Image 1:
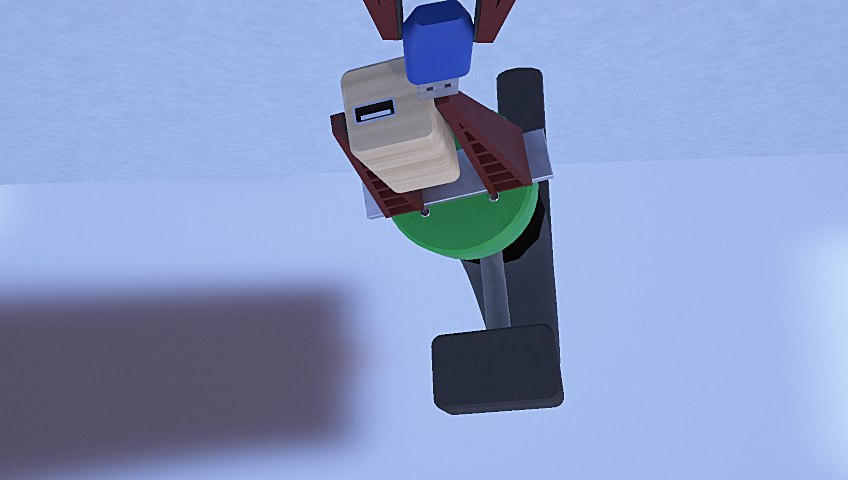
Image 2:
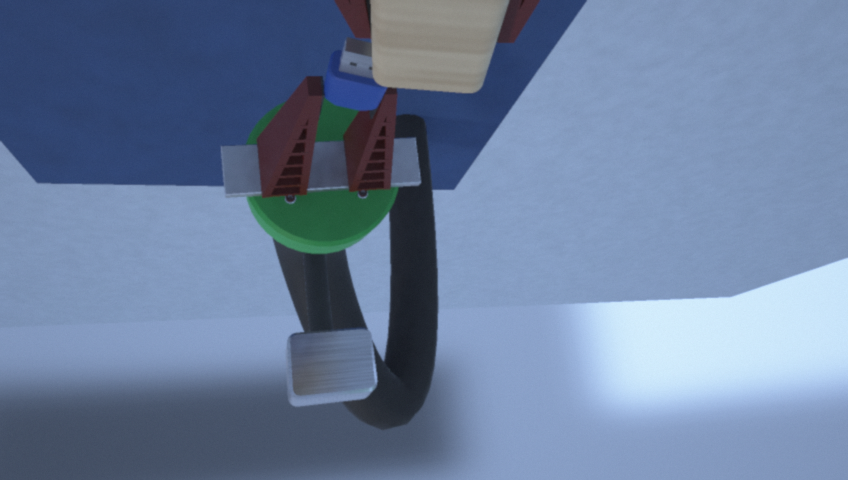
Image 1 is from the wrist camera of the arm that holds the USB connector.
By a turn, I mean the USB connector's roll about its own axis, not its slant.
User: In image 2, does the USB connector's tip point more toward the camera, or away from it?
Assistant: Toward
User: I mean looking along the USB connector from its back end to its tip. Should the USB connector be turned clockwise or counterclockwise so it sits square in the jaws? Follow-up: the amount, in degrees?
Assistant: 14 degrees clockwise
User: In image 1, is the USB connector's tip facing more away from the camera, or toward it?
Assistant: Away
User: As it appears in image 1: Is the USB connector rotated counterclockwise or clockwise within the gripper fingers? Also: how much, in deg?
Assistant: 14 degrees counterclockwise
